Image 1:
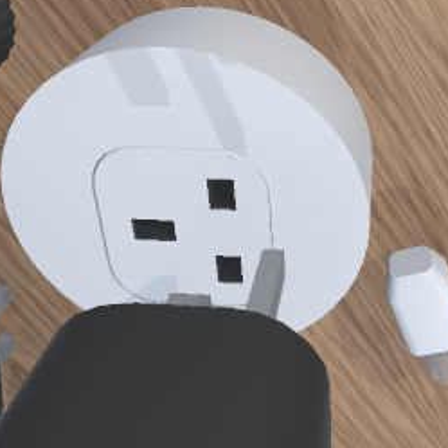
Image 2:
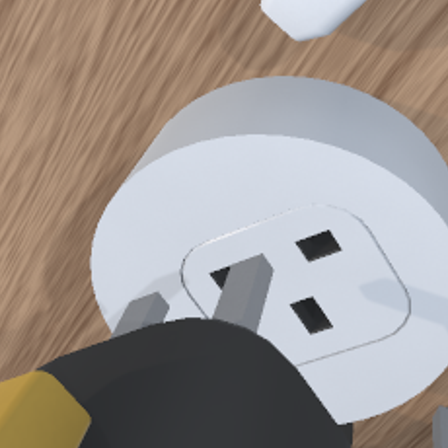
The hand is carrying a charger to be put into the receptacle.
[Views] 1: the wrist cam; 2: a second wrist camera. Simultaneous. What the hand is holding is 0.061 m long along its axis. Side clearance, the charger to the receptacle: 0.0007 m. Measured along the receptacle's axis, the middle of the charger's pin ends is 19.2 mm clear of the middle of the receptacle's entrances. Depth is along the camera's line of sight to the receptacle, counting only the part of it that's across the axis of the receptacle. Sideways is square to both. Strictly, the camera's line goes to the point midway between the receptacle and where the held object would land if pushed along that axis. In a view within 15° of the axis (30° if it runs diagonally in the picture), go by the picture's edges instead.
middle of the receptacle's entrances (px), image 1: (185, 231)
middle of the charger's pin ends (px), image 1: (229, 301)
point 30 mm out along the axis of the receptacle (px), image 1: (126, 353)
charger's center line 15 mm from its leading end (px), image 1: (205, 377)
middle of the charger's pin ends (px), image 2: (228, 320)
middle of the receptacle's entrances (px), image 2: (295, 292)
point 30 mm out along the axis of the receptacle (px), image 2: (264, 435)
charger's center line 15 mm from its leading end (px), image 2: (201, 402)
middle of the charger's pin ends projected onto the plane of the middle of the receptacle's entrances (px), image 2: (254, 242)
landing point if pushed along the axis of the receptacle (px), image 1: (252, 230)
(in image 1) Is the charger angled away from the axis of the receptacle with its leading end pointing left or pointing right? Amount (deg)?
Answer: 0 degrees
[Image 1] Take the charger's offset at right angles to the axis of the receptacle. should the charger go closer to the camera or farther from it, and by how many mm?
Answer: farther from the camera, 7 mm
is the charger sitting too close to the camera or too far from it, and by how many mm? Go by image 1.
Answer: too close to the camera, 7 mm
